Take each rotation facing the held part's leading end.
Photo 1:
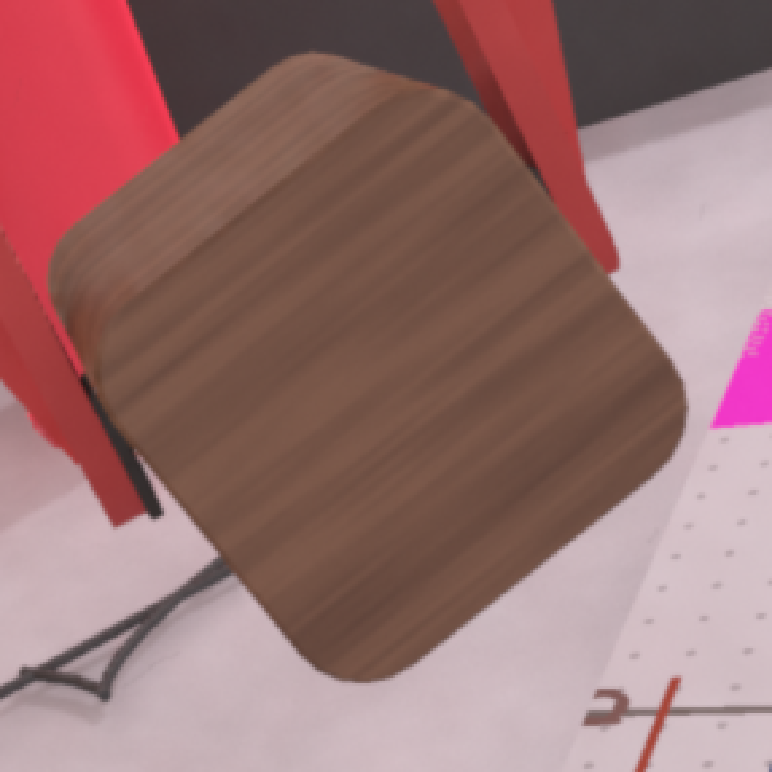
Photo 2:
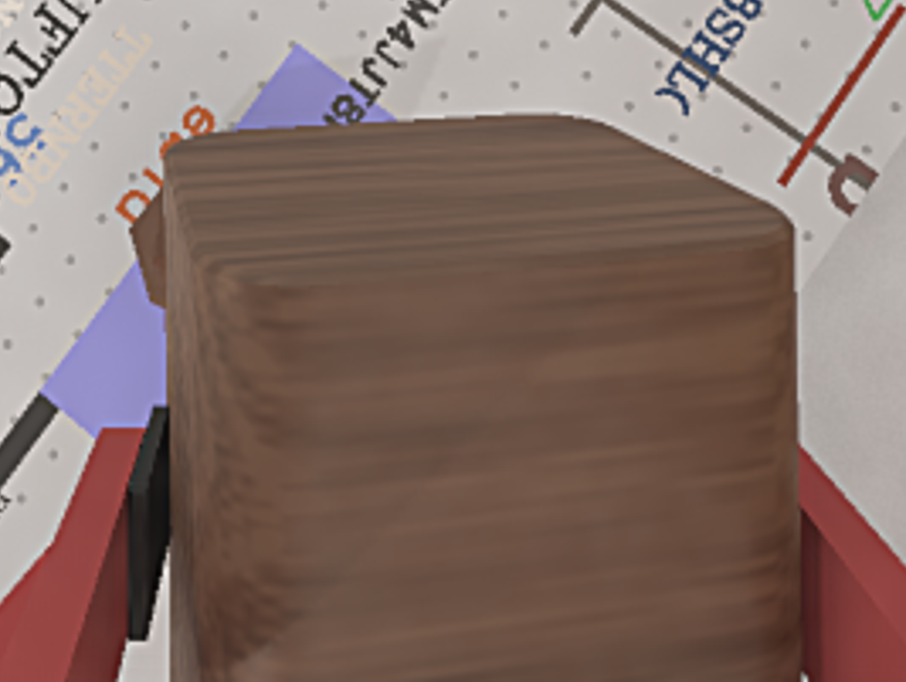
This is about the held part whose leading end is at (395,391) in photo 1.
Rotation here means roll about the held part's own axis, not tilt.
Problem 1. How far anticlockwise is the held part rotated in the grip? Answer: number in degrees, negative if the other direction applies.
11
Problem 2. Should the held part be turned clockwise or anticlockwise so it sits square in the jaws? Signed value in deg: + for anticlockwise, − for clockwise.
-11
